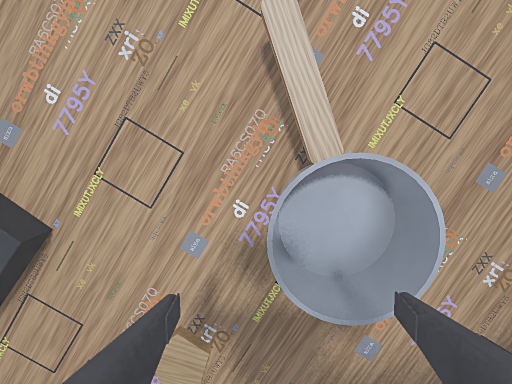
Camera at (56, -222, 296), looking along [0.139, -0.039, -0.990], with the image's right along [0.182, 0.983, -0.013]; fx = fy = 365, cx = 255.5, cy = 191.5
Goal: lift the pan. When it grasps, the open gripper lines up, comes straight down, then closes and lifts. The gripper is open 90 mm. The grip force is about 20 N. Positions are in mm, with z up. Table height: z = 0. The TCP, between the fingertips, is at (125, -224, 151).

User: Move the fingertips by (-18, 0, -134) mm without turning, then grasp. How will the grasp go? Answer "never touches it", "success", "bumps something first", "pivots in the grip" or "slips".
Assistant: pivots in the grip

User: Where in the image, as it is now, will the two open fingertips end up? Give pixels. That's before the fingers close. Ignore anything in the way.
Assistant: (213, 205) and (328, 203)
